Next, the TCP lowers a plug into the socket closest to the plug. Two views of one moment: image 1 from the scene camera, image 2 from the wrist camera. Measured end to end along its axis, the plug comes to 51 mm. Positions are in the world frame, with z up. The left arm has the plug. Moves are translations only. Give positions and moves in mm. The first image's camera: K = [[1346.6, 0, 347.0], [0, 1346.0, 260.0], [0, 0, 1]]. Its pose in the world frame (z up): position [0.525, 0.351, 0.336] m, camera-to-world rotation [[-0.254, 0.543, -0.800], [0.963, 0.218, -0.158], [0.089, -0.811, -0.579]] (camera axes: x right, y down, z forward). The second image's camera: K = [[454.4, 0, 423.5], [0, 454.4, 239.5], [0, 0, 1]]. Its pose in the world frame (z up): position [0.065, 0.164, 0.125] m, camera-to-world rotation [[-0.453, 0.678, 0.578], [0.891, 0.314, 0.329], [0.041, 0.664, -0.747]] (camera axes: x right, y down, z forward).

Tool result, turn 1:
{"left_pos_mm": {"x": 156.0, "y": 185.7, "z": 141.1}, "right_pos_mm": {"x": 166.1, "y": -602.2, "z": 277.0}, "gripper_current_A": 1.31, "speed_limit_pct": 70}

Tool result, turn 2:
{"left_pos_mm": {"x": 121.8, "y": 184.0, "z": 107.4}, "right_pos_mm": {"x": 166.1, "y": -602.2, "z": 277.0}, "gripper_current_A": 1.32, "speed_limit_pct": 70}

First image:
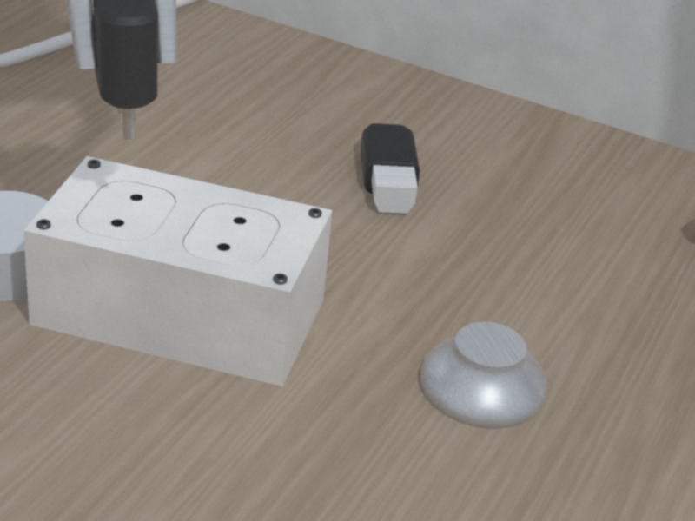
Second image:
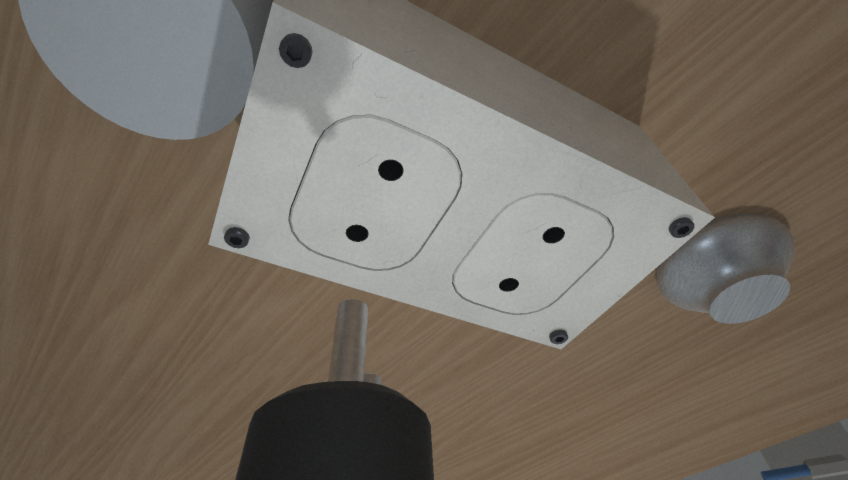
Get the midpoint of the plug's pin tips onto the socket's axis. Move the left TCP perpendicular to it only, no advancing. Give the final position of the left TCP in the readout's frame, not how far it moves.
{"x": 122.0, "y": 184.3, "z": 107.4}
